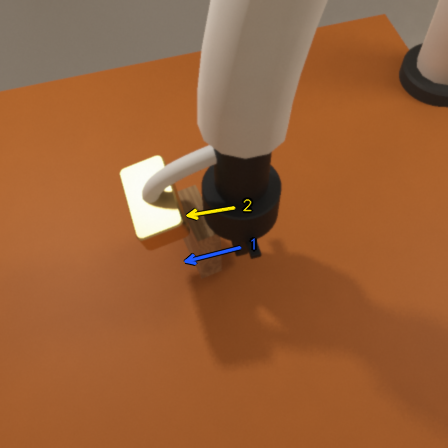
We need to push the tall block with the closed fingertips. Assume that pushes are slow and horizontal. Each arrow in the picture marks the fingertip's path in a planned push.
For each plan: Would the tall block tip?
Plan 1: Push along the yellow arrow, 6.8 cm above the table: Yes
